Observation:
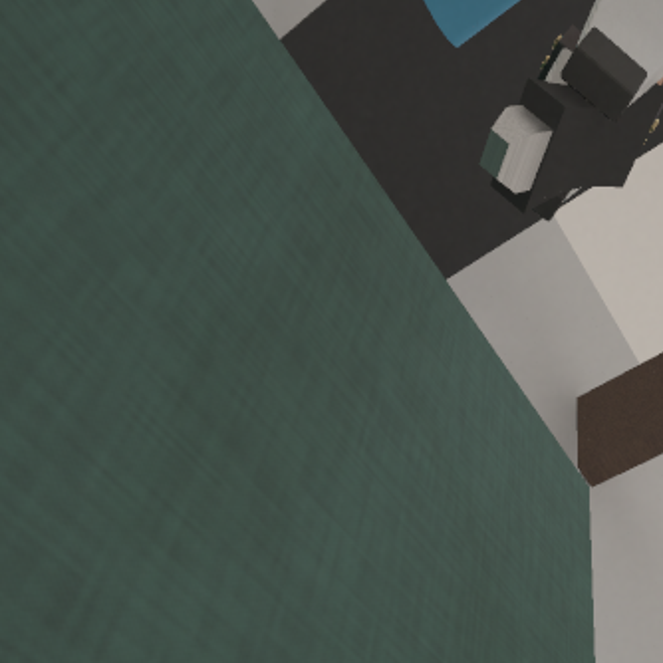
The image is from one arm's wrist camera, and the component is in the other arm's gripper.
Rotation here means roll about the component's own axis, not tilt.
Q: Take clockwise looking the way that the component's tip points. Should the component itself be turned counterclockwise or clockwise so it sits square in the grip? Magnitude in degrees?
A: Counterclockwise, 12°
